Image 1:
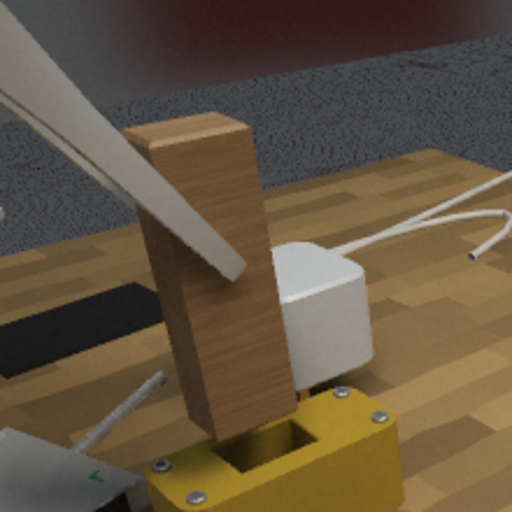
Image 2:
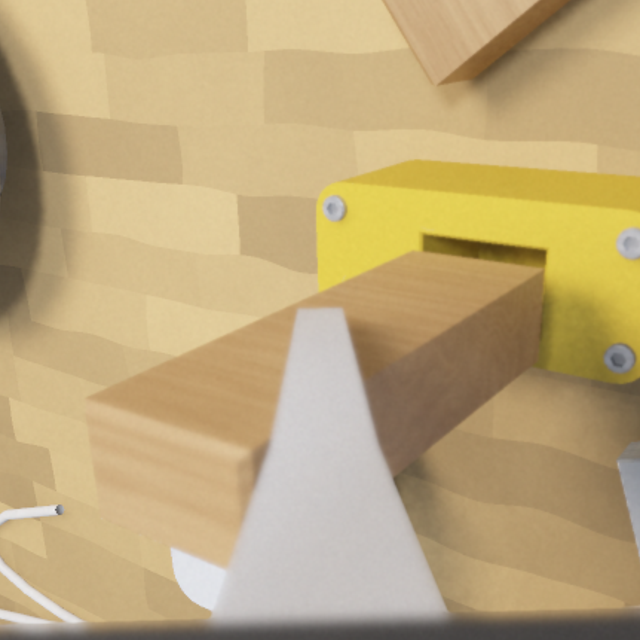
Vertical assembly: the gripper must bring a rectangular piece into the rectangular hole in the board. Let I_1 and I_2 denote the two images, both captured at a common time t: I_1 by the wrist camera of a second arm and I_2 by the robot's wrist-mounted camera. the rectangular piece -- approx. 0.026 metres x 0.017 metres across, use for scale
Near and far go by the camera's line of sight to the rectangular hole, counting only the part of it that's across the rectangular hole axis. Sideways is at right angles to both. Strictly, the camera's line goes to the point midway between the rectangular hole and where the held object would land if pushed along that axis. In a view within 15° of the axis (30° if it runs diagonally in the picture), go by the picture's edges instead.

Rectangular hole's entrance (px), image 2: [479, 285]
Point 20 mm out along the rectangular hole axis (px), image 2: [430, 313]

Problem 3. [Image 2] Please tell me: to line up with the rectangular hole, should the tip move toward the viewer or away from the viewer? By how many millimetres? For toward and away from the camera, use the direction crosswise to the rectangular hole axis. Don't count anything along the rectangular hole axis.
Away, 5 mm

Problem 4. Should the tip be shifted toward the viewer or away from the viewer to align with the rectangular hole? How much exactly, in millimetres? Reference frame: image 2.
Away, 5 mm
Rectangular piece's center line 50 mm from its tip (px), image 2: [321, 396]
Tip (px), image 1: [245, 417]
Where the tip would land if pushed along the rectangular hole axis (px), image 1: [252, 451]
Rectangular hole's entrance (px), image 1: [266, 444]
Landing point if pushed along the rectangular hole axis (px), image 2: [503, 286]
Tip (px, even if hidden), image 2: [476, 302]
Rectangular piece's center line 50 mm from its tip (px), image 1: [210, 254]
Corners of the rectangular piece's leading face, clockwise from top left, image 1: [195, 422], [267, 394], [293, 412], [220, 442]
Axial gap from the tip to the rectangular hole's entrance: 12 mm
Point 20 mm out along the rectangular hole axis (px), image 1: [254, 386]
